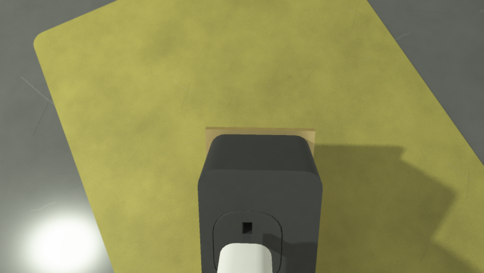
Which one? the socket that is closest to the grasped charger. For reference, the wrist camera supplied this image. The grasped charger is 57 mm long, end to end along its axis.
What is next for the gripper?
It's lined up and straight, so slide it straight in.
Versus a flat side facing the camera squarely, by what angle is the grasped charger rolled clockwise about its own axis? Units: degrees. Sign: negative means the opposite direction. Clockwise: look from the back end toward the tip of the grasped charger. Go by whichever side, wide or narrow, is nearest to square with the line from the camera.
-2
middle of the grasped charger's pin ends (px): (246, 258)
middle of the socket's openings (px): (247, 248)
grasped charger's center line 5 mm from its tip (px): (246, 266)
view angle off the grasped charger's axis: 40°
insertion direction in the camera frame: [0.05, -0.35, 0.94]
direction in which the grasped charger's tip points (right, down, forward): [0.05, -0.36, 0.93]
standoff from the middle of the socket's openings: 7.7 mm
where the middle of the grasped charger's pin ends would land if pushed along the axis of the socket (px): (247, 247)
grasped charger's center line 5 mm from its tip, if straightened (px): (246, 265)
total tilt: 0°
